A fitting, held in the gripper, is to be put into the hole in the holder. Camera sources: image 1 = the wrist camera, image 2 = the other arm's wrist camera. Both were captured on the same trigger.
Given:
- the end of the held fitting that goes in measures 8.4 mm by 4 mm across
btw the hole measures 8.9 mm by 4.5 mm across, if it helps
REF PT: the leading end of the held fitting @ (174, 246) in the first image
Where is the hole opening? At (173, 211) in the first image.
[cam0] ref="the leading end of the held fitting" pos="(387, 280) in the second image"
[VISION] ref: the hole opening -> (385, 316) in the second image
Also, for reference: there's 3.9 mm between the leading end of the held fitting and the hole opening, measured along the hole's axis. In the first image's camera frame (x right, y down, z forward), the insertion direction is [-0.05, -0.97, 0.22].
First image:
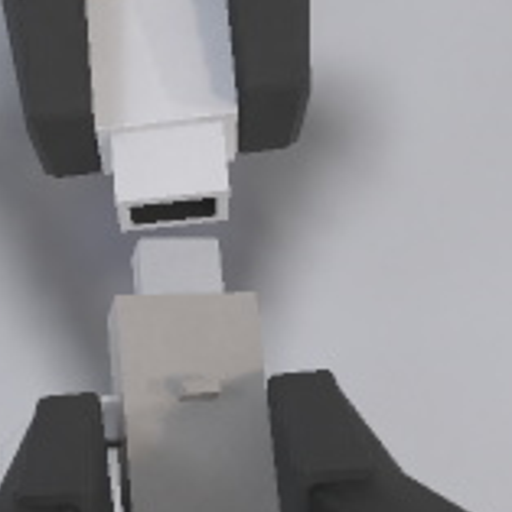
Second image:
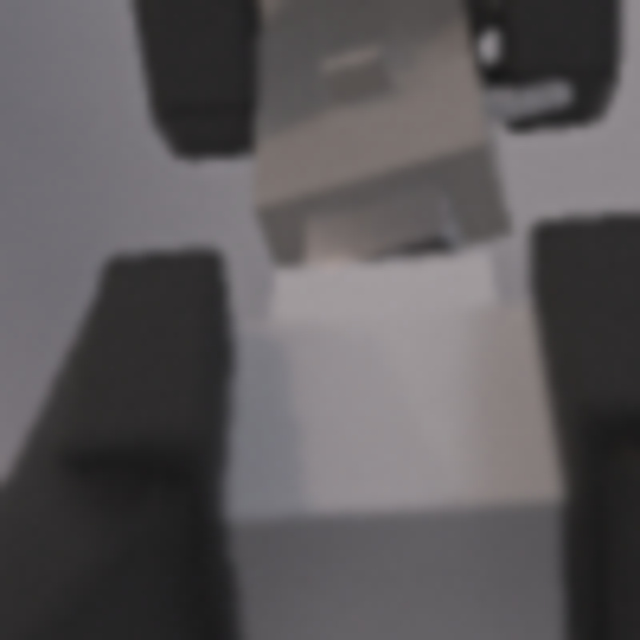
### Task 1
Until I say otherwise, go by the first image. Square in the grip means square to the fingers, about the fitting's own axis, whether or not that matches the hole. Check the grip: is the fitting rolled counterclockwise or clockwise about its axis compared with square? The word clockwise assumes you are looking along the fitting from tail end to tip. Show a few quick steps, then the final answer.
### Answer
Across its tip, its midline runs from (136, 246) to (212, 245)
Square in the fingers, that would run from (135, 250) to (213, 241)
So it's rolled about 13° clockwise
=> clockwise

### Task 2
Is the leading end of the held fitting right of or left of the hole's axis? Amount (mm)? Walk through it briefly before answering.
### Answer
Tip at (174, 246), hole at (173, 211)
Gap along the axis ≈ 3.9 mm
Pushed straight in, it lands at (171, 211)
Its miss has a component of 2.0 px left
Scale that way ≈ 9.7 px/mm
Offset = 2.0 / 9.7 = 0.2 mm
=> left, 0.2 mm

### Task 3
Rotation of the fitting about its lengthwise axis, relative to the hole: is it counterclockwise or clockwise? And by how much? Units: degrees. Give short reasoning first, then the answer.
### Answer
Across its tip, its midline runs from (136, 246) to (212, 245)
Matched to the hole, that would run from (135, 250) to (213, 241)
So it's rolled about 13° clockwise
=> clockwise, 13 degrees

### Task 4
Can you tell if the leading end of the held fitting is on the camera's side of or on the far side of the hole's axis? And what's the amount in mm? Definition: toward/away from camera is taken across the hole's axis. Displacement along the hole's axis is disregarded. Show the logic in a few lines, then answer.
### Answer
The first image: tip at (174, 246), hole at (173, 211)
The second image: tip at (387, 280), hole at (385, 316)
Let g be the gap along the axis, d the offset away from the first image's camera, and s the offset to the right in the first image
s ≈ -0.2 mm
In the first image it looks 3.5 mm out along the axis: 0.9 g + 0.43 d = 3.5
In the second image it looks 2.0 mm out along the axis: 0.52 g - 0.85 d - 0.02 s = 2.0
Solving: g = 3.9 mm, d = 0.0 mm
=> 0.0 mm
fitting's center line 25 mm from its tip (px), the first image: (196, 481)
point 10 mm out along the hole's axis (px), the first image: (181, 301)
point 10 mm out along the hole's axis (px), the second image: (381, 227)
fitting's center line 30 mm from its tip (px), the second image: (371, 51)
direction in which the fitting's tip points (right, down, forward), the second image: [-0.06, 0.56, -0.83]
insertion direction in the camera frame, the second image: [-0.07, 0.55, -0.84]
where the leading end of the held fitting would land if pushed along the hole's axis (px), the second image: (389, 316)
